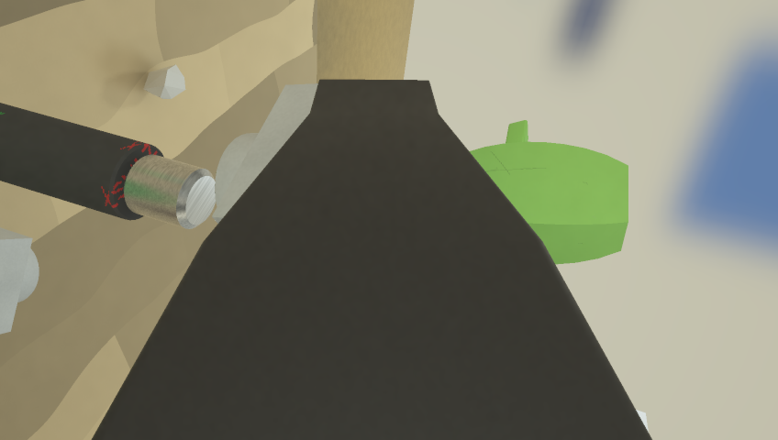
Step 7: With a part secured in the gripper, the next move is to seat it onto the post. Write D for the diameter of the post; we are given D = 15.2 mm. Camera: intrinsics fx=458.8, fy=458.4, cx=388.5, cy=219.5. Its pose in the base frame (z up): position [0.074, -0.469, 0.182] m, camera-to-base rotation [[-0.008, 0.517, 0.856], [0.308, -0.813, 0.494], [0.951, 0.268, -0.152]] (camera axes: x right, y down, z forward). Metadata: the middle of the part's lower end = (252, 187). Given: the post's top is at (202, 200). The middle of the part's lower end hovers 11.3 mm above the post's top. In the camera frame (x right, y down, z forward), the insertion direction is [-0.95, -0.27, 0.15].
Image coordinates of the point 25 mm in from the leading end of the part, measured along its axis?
(345, 192)
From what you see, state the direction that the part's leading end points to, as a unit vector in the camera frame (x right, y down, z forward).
[-0.93, -0.07, 0.37]
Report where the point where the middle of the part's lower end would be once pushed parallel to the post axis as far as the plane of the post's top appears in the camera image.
(210, 175)
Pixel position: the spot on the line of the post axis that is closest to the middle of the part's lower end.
(244, 212)
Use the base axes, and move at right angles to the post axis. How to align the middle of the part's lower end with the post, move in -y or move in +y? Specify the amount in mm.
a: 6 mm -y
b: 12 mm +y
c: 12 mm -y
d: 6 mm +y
a
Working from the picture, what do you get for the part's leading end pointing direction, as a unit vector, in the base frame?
[0.28, -0.05, -0.96]
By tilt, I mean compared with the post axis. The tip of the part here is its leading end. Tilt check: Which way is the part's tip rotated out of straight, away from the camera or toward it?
The tip is rotated 14° away from the camera.
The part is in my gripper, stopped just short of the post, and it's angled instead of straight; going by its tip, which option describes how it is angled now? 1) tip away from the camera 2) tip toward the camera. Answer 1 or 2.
1
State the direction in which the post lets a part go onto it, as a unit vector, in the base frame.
[0.00, 0.00, -1.00]
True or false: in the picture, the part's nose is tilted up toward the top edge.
False
